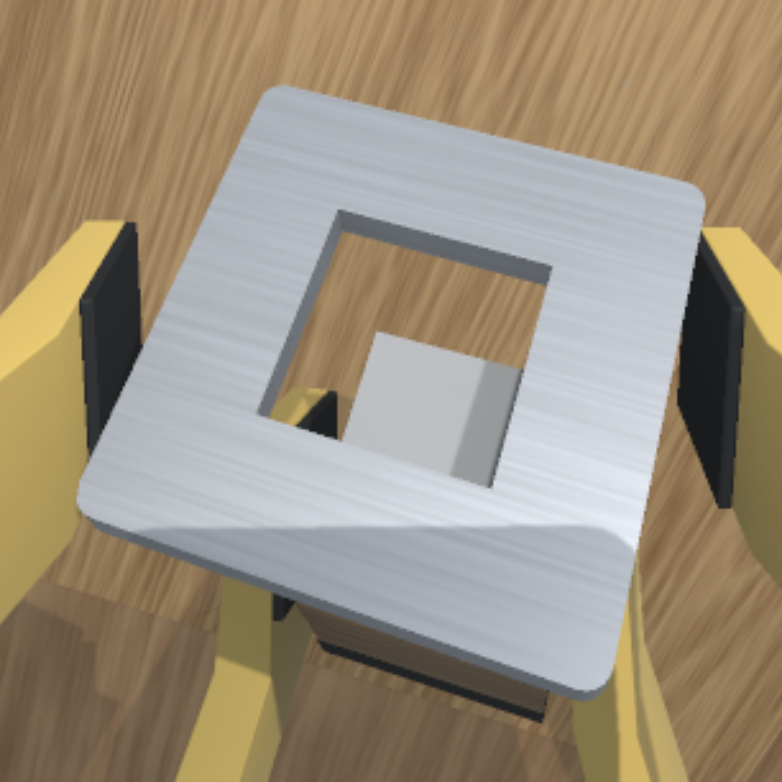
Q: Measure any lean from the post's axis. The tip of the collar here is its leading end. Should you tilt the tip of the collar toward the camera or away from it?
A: away
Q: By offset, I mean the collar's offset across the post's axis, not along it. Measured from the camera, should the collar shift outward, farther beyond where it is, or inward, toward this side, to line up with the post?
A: Inward
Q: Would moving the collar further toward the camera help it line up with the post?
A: Yes
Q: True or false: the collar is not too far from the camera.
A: False
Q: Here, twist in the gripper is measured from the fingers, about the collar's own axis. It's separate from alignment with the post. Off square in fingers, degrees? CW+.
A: +18°
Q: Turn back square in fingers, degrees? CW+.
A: -18°
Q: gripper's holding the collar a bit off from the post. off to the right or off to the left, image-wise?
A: to the left
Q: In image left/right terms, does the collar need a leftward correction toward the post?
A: No
